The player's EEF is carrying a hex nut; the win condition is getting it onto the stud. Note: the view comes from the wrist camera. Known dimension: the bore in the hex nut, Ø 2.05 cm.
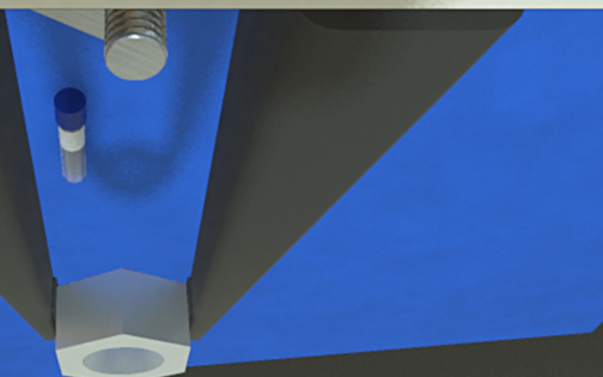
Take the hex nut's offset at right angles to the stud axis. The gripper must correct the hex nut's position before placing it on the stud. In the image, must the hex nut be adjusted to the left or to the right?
To the right
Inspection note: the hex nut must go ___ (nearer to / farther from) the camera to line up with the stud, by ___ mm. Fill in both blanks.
Farther from, 3.5 mm
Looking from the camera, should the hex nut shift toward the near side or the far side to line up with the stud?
Far side
